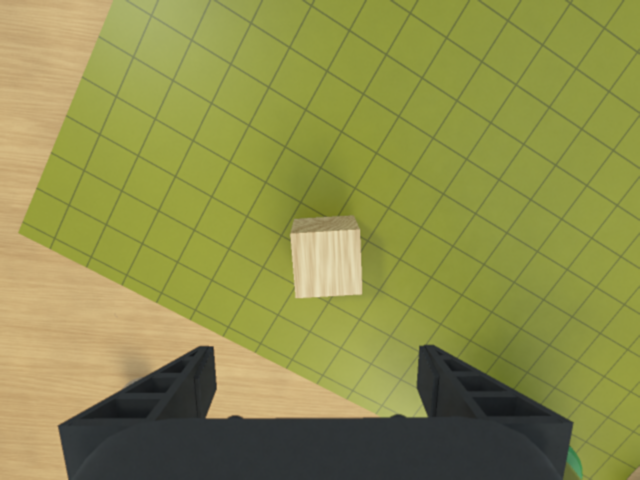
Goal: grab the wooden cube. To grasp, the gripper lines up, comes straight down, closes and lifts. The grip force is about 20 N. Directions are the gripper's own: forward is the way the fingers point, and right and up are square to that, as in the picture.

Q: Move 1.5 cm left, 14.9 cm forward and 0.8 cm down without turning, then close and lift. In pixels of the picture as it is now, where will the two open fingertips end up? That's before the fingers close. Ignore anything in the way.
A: (245, 259) and (344, 258)

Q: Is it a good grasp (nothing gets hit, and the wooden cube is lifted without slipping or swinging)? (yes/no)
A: no
